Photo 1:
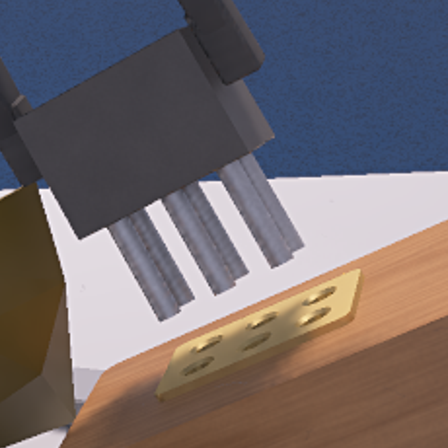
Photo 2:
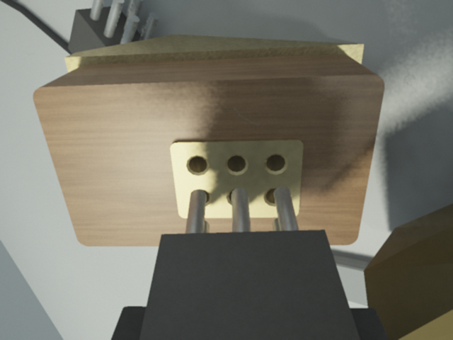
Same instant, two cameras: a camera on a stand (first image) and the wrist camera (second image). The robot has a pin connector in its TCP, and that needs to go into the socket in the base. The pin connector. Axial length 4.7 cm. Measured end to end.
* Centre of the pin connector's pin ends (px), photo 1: [232, 283]
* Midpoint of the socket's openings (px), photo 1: [258, 331]
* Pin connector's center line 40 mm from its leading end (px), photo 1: [128, 100]
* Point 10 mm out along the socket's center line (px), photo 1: [231, 285]
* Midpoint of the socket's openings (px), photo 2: [237, 181]
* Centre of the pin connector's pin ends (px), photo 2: [240, 209]
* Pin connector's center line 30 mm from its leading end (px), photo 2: [244, 300]
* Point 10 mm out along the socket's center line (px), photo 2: [236, 199]
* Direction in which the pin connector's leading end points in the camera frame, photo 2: [0.02, -0.58, 0.81]
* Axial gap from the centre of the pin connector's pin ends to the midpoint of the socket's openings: 9.1 mm
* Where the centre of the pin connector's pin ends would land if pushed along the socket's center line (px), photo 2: [240, 193]
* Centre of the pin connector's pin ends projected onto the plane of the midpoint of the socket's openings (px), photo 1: [256, 325]

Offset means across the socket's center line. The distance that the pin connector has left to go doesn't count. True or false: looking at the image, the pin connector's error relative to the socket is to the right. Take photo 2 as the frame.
True

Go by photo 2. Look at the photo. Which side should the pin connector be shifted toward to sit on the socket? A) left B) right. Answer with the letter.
A

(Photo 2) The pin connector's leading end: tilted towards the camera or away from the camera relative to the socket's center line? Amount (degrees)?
Towards, 7.4°

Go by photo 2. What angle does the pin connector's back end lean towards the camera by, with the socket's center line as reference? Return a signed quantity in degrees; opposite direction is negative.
-7.4

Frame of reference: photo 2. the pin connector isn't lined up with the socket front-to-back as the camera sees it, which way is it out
back, away from the camera

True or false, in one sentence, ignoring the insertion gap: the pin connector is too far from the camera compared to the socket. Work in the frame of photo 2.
True, it is too far from the camera.

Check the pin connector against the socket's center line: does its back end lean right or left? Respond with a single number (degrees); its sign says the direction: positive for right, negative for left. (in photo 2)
1.9

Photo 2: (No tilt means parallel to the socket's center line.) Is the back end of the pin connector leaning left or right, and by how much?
Right, 1.9°
